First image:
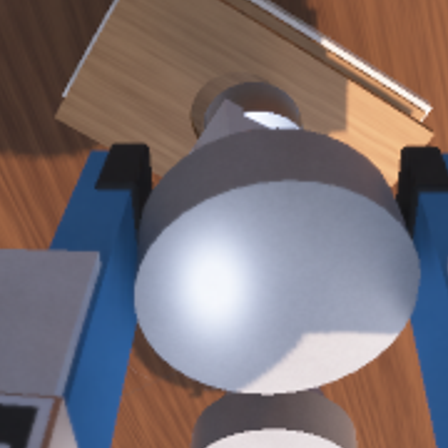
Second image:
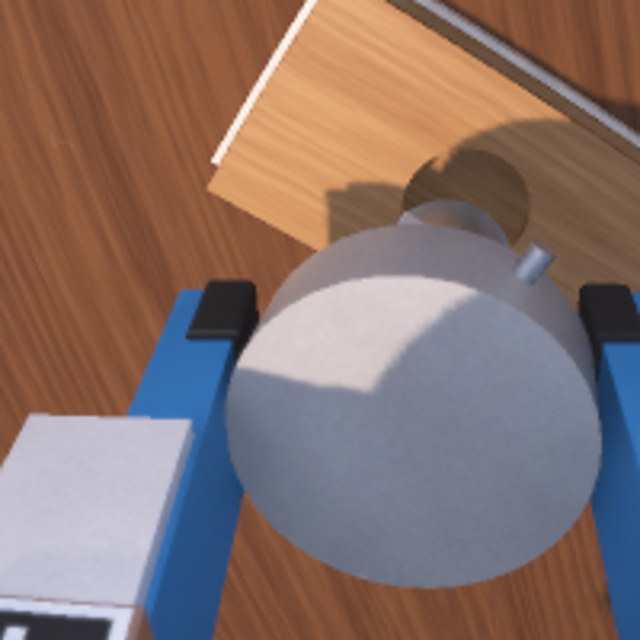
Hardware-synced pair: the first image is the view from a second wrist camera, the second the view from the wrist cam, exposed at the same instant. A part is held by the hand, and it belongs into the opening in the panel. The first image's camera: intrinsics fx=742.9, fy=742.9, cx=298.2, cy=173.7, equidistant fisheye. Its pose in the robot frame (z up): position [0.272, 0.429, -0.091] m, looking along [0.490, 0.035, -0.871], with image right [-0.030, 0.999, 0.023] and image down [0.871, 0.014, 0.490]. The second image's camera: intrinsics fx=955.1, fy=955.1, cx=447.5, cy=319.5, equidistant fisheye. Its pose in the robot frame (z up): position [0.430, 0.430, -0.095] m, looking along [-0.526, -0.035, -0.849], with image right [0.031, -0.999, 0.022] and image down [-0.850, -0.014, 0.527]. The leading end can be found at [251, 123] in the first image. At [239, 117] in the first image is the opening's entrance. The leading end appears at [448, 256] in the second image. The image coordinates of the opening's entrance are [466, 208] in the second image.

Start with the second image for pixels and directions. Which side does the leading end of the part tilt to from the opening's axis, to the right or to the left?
right
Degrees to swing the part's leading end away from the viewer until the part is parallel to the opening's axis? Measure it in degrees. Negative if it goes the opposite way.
-5
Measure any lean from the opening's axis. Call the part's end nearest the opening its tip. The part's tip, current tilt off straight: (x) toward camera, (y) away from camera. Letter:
y
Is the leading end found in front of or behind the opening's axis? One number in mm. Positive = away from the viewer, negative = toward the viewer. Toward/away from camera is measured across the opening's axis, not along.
4
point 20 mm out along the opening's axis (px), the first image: [235, 154]
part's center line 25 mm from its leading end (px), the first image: [260, 182]
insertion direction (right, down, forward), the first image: [-0.02, -0.49, 0.87]
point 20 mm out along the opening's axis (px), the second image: [470, 257]
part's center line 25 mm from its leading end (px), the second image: [435, 319]
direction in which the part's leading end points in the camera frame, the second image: [0.08, -0.46, 0.88]
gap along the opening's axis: 12 mm
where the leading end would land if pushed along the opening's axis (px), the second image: [447, 227]
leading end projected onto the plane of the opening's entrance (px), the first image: [253, 103]
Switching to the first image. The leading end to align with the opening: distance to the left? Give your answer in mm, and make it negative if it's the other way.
3
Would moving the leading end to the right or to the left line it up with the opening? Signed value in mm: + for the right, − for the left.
-3
